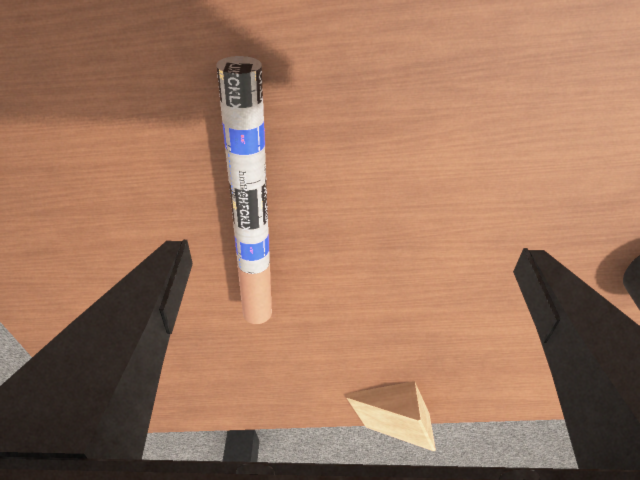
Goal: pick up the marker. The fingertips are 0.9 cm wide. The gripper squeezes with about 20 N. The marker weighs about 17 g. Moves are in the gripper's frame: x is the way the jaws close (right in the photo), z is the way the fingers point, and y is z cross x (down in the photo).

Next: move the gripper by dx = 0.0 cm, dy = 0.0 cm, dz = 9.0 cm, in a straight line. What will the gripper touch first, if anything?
The marker
